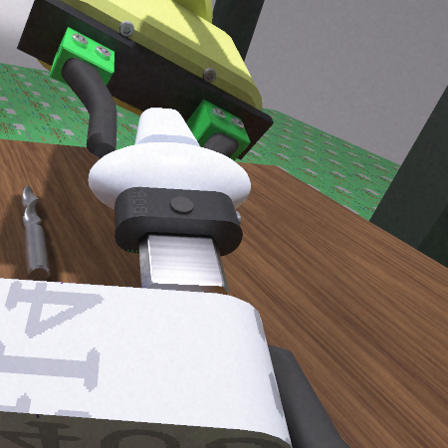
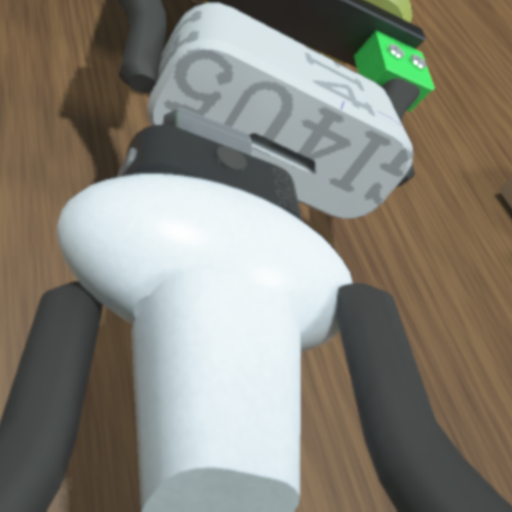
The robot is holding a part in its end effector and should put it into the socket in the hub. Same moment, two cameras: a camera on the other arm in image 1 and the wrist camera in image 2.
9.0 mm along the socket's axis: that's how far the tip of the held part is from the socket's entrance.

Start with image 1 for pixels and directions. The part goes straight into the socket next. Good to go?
Not yet. Tilt the part's tail end 3° to the right, pivoting on its tip. Twist it 2° clockwise, as seen from its tail end. Shift the part 17.9 mm to the left and 2.1 mm away from the viewer. Then push it straight in.
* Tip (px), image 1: [187, 288]
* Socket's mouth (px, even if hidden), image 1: [93, 332]
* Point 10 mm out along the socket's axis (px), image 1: [97, 289]
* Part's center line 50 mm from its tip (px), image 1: [163, 148]
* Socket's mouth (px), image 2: [281, 152]
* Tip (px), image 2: [211, 125]
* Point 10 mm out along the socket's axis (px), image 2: [285, 181]
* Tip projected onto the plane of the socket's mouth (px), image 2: [213, 102]
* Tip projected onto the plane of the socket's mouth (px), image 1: [191, 328]
